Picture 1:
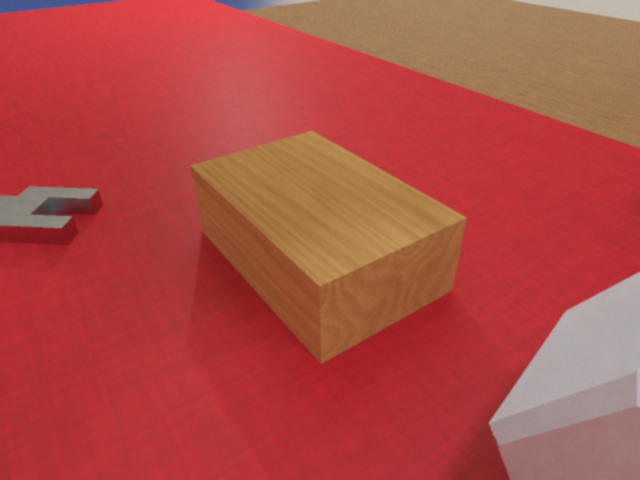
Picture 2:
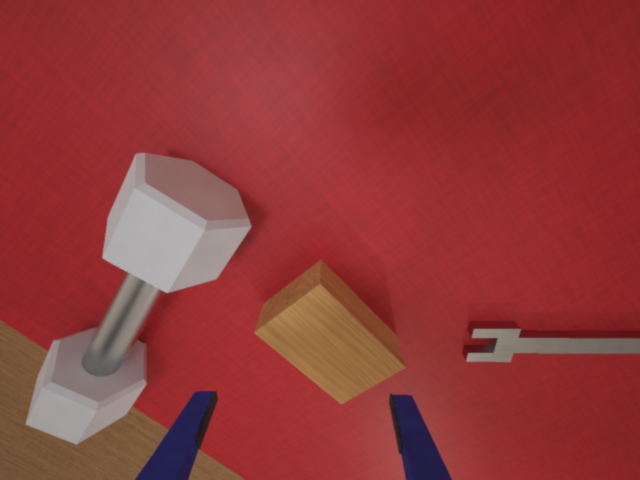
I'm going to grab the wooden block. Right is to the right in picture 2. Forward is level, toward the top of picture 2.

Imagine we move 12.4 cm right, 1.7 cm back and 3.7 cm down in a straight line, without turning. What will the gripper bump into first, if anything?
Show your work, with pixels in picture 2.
Path of the gripper's tip: (302, 396) to (547, 361)
Height above the table: 9.5 cm to 5.8 cm
Nothing is in the way.
Answer: Nothing
